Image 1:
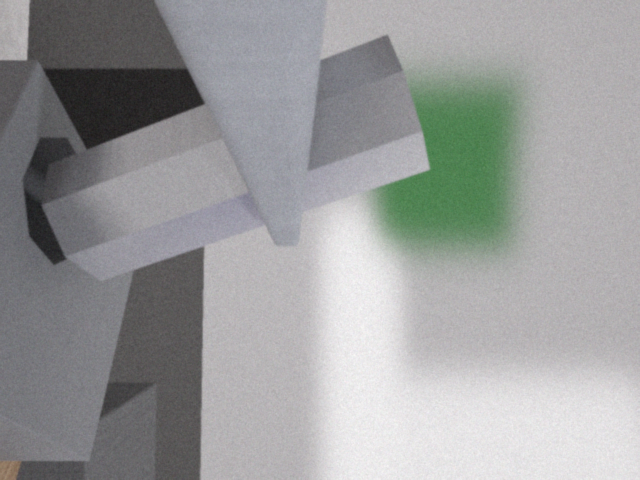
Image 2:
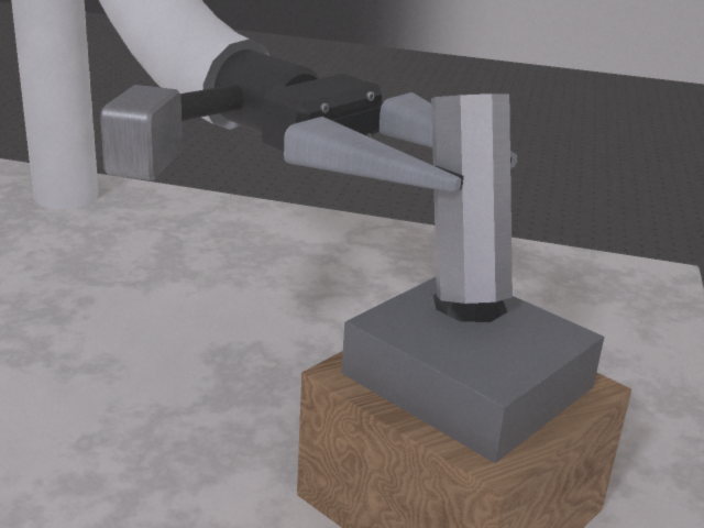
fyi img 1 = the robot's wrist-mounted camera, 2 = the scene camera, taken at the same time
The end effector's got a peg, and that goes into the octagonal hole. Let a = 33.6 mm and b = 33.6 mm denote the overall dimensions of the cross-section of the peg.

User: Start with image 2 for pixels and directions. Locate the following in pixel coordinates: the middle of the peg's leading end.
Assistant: [474, 296]

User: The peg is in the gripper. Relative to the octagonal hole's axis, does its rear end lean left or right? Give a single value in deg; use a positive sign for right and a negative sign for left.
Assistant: -9

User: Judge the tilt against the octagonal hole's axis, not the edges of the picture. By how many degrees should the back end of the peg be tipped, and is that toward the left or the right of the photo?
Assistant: 9°, toward the right.

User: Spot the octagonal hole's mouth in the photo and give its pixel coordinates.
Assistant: [469, 303]

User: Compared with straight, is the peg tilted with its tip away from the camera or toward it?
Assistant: It's tilted with its tip toward the camera.

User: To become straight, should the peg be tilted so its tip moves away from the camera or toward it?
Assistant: It should be tilted so its tip moves away from the camera.

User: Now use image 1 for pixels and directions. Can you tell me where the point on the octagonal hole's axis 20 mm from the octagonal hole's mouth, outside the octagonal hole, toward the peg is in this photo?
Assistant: [131, 199]

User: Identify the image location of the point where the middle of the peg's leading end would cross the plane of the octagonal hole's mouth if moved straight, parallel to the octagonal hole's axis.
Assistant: [63, 219]

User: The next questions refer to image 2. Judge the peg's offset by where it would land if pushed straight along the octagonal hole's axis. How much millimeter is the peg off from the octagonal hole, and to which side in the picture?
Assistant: 2 mm to the right

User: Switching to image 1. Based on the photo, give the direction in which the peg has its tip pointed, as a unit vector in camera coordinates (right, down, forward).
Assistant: [-0.94, 0.31, 0.15]

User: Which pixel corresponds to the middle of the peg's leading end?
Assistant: [88, 219]

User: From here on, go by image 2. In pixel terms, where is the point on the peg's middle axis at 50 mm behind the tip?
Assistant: [471, 190]

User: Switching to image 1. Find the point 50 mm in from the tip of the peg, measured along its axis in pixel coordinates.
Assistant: [251, 160]

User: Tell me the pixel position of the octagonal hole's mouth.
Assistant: [60, 199]

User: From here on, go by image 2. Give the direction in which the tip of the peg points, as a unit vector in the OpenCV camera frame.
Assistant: [0.04, 0.99, 0.14]

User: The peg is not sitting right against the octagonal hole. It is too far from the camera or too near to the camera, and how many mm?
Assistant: Too near to the camera, by 5 mm.

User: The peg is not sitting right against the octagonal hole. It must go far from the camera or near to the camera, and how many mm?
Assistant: Far from the camera, by 5 mm.

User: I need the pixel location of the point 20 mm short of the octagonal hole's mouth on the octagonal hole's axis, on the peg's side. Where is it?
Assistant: [474, 266]

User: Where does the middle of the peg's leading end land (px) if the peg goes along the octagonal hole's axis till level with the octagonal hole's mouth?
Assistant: [472, 309]

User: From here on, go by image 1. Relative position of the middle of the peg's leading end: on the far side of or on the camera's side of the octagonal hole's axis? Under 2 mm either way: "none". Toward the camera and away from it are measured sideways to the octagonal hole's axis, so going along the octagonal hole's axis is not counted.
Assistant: none

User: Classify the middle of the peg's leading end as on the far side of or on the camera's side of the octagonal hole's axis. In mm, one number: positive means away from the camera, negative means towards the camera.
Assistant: 1
